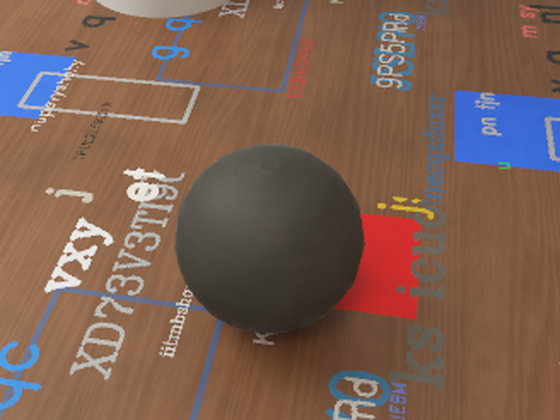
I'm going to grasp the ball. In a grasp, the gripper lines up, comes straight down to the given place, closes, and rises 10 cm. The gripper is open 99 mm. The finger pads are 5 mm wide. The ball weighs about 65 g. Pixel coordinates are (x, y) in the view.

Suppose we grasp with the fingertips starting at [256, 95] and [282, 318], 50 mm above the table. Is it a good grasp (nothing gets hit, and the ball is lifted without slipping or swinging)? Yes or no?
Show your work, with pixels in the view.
Way in: clear.
The fingers overlap it by 9 mm from their tips.
They meet a corner or a slope.
That's too steep for friction to hold.
Answer: No
